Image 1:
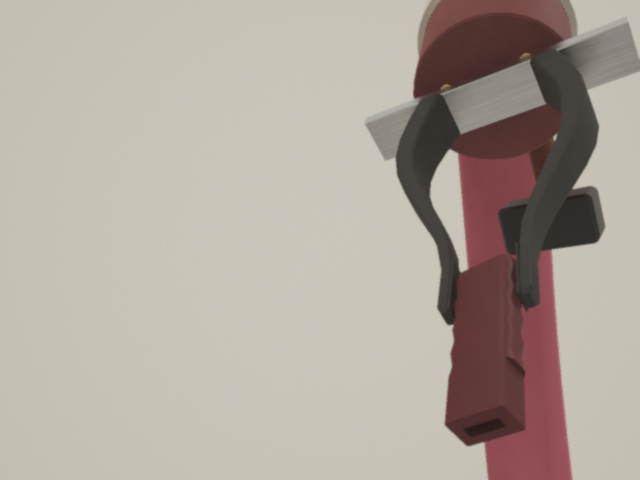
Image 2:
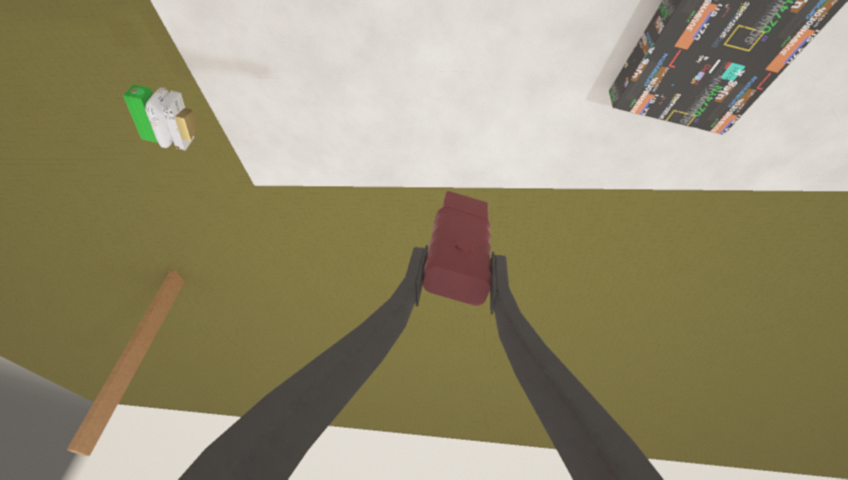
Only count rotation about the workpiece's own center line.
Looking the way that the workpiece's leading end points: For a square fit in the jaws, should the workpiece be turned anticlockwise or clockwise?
Anticlockwise
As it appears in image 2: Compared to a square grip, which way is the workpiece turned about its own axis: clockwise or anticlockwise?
Clockwise
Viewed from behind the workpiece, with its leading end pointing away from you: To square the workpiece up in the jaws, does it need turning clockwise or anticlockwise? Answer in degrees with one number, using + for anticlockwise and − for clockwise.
+12
